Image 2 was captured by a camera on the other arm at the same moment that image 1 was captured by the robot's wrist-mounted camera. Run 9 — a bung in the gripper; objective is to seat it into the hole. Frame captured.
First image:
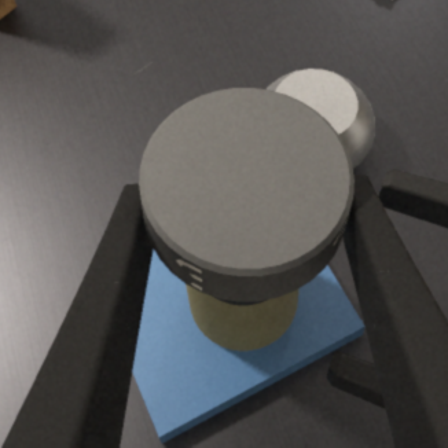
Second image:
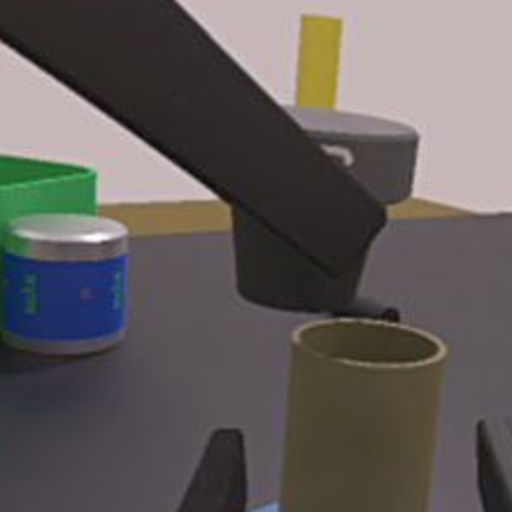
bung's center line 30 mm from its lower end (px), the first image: (246, 189)
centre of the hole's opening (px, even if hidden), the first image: (238, 205)
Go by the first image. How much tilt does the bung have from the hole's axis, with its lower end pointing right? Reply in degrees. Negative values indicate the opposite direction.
-2.7
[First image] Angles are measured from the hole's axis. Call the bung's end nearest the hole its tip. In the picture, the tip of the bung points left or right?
left
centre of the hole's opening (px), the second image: (369, 341)
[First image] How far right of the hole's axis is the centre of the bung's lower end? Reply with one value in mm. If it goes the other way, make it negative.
0.3
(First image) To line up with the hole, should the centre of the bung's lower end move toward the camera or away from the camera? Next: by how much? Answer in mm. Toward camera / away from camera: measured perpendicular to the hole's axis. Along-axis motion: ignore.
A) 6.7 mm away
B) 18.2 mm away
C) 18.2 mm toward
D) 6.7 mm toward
B
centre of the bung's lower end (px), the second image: (295, 294)
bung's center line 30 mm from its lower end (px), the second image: (311, 152)
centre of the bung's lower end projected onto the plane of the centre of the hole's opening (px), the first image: (243, 273)
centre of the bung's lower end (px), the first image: (242, 253)
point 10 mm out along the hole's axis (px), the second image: (373, 297)
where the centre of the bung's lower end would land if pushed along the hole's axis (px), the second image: (291, 345)
